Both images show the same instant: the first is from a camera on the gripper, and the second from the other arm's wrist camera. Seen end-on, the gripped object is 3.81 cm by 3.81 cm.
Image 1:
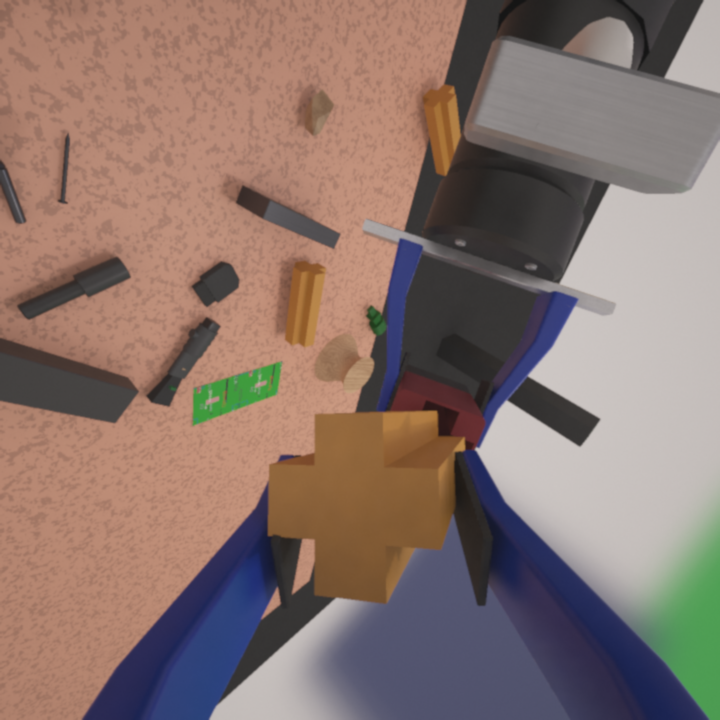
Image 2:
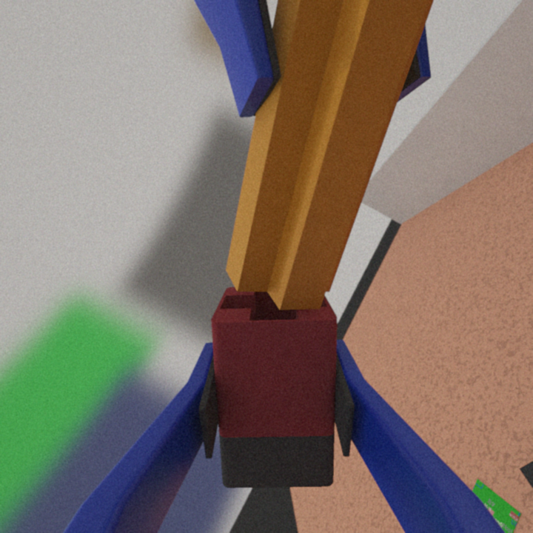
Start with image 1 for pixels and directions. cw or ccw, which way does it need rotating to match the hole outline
cw
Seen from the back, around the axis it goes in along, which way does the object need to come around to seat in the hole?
Clockwise
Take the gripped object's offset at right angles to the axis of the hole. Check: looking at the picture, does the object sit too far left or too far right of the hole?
Too far left
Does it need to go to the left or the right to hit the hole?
right
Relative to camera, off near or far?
Far
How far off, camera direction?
2.2 mm too far from the camera.
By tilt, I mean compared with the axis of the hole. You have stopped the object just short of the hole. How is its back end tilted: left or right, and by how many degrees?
Left, 8°
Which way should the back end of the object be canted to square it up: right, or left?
It should be canted right.
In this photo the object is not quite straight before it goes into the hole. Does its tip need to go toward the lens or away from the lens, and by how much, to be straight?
Toward the lens, 17°
